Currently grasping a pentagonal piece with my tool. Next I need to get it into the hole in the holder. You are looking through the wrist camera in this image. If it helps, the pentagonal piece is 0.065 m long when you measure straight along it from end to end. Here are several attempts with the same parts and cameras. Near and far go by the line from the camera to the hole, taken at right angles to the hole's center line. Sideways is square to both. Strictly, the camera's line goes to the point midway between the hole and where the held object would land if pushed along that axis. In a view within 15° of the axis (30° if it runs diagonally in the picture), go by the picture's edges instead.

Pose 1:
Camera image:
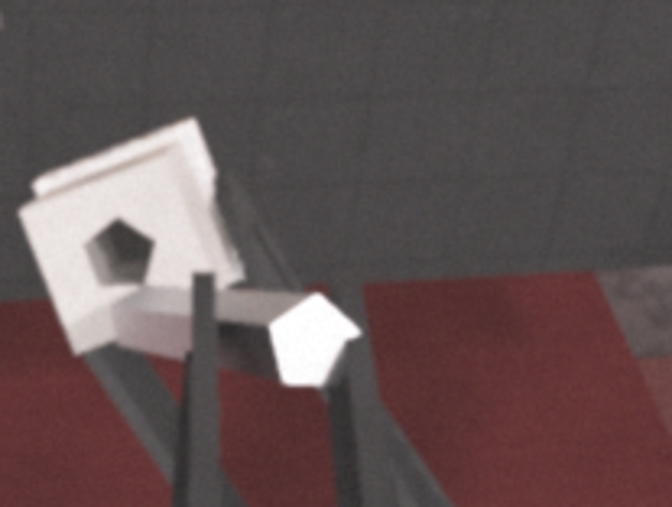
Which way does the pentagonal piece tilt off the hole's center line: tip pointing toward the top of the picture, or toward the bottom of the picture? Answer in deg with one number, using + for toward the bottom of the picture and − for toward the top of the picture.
10
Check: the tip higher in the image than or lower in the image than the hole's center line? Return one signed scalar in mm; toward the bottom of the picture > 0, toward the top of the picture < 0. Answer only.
6.9
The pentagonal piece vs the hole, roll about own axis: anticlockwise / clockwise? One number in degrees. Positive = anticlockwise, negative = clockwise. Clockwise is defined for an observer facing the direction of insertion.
-9
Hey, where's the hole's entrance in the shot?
(119, 255)
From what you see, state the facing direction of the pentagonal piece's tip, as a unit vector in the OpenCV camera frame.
[-0.26, 0.12, 0.96]
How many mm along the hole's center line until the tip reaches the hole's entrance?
Can't tell exactly from nearly end-on: roughly 0 to 9 mm. A side view would help.

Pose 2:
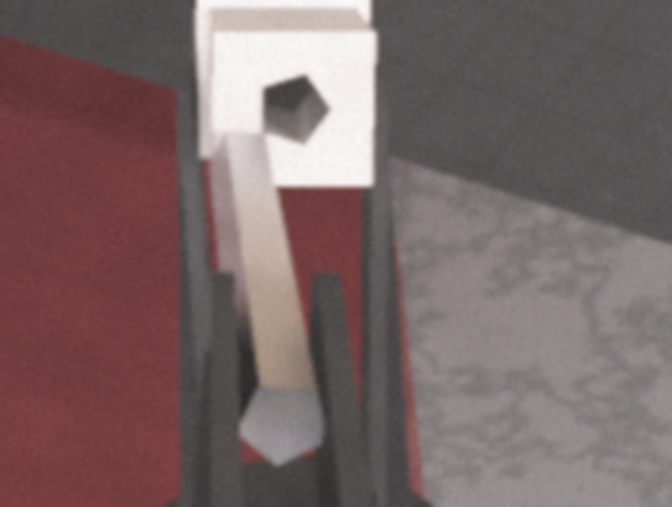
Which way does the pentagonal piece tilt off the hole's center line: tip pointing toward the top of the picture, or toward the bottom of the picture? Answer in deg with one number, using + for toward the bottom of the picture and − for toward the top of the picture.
-6
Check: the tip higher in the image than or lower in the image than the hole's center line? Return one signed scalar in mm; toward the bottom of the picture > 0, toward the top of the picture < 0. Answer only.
5.7
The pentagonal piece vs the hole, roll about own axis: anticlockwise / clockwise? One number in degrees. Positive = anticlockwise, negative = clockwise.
-24
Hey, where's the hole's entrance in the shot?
(293, 109)
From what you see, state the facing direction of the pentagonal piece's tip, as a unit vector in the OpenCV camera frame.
[-0.04, -0.28, 0.96]
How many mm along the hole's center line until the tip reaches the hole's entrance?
Can't tell exactly from nearly end-on: roughly 0 to 6 mm. A side view would help.

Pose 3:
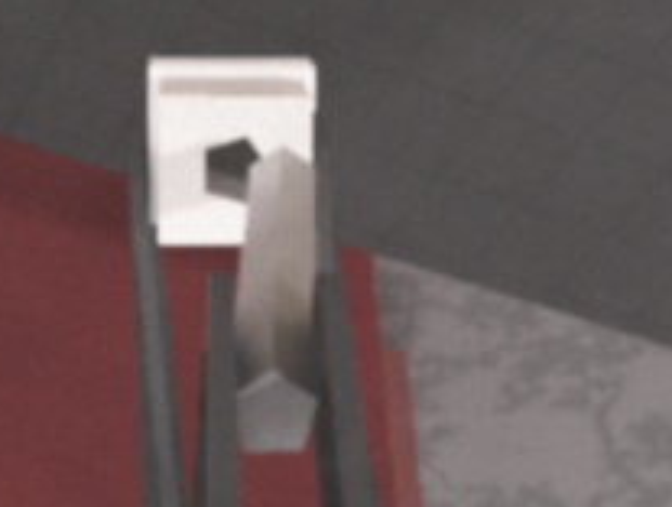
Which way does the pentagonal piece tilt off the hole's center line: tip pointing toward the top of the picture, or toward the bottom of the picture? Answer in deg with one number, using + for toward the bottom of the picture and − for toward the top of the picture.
-7
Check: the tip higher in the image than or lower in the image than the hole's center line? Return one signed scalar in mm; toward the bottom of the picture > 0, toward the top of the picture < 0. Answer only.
-1.0
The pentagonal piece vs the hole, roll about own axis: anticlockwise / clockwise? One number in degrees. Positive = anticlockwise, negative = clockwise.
20
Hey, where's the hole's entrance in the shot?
(235, 170)
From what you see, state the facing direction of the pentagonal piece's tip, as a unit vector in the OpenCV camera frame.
[0.05, -0.23, 0.97]
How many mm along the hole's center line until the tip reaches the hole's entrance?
Can't tell exactly from nearly end-on: roughly 0 to 14 mm. A side view would help.

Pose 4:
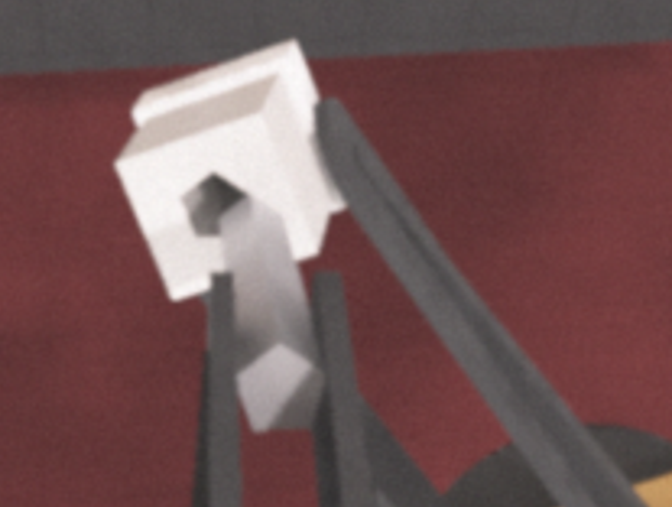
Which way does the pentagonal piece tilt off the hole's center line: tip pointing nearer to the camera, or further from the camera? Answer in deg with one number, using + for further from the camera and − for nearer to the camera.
11
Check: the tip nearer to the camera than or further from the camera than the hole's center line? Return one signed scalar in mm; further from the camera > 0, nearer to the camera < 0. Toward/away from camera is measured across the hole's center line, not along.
0.0
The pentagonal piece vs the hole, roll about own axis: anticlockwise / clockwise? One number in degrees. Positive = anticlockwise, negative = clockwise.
-1
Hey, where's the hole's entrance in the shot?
(216, 207)
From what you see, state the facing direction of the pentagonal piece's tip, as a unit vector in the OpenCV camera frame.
[-0.02, -0.10, 0.99]
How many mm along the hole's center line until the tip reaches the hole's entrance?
1.0 mm

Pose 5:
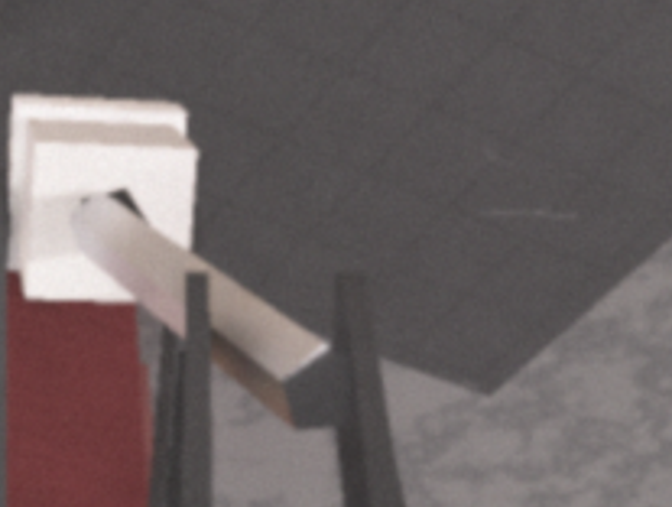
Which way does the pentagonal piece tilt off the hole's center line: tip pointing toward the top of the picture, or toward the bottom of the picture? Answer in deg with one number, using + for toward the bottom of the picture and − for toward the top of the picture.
-1
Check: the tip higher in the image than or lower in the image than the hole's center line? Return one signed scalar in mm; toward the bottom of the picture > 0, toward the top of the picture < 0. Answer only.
-0.2
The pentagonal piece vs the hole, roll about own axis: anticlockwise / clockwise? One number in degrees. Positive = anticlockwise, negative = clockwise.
21
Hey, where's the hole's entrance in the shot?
(111, 223)
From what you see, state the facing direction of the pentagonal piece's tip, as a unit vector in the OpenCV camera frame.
[-0.35, -0.12, 0.93]
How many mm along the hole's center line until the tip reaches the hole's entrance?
Can't tell exactly from nearly end-on: roughly 0 to 6 mm. A side view would help.

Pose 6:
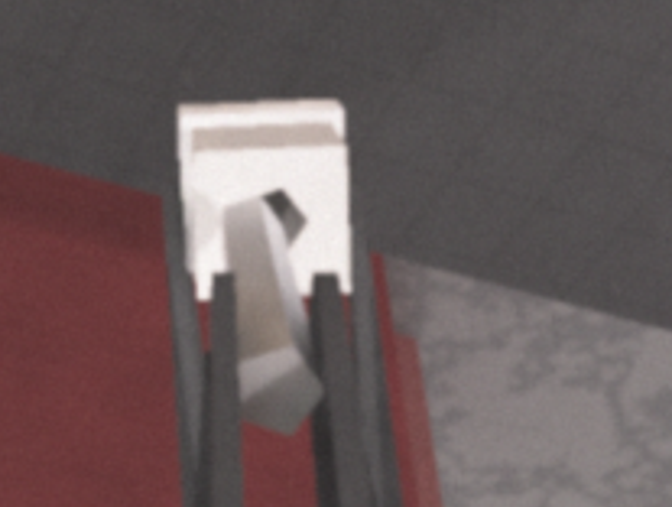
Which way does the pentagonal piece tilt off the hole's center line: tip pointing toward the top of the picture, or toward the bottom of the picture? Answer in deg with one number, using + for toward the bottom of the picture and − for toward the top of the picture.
1
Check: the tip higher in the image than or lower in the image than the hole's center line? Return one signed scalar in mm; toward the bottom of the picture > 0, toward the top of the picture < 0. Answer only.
-1.4
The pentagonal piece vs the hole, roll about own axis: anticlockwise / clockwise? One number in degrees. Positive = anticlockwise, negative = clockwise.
-3
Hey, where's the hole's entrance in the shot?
(271, 222)
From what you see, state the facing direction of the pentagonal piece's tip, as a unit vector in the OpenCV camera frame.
[-0.02, -0.10, 0.99]
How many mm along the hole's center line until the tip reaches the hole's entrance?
Can't tell exactly from nearly end-on: roughly 0 to 14 mm. A side view would help.

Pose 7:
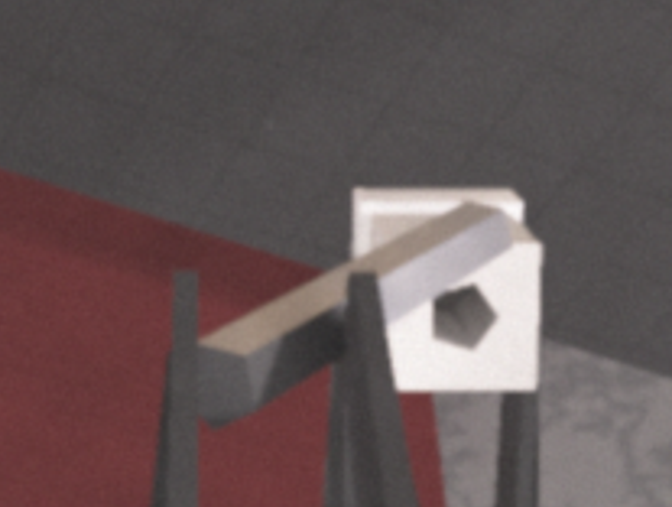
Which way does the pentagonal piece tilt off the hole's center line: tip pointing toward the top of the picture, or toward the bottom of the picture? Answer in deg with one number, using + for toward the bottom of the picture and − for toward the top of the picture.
-1
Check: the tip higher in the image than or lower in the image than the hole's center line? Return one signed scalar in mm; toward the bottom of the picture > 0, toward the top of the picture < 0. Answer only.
-13.7
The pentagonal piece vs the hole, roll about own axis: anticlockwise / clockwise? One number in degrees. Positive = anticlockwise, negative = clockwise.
-23
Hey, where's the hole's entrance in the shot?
(462, 317)
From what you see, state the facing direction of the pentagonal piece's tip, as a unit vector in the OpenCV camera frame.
[0.47, -0.10, 0.87]
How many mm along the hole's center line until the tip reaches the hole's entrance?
13.4 mm

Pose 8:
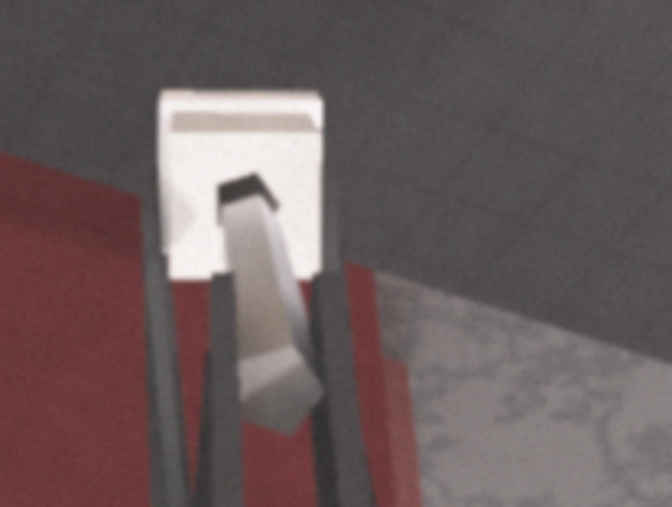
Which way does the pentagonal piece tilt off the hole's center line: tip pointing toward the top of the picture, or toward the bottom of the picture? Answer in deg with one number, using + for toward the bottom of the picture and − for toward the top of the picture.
0
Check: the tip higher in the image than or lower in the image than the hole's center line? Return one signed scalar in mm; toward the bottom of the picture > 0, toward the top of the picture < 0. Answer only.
0.0
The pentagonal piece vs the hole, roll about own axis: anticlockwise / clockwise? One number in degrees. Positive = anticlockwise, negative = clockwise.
0
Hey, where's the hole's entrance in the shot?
(245, 205)
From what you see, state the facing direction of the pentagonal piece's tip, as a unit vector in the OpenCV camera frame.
[-0.02, -0.10, 0.99]
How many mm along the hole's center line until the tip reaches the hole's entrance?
Can't tell exactly from nearly end-on: roughly 0 to 18 mm. A side view would help.
